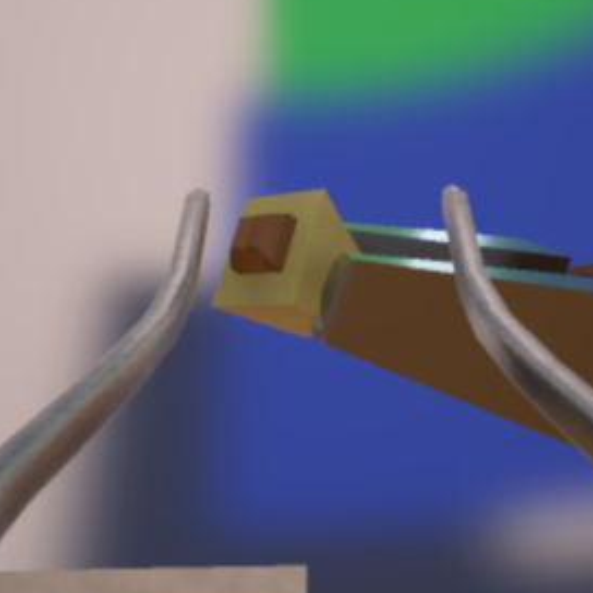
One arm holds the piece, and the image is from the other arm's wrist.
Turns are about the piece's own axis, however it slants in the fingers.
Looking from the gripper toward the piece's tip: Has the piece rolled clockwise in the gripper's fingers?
Yes
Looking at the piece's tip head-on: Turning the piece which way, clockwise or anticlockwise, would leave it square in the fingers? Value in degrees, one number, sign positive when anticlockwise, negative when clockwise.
-27
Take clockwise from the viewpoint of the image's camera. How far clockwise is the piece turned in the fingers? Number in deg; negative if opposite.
-27
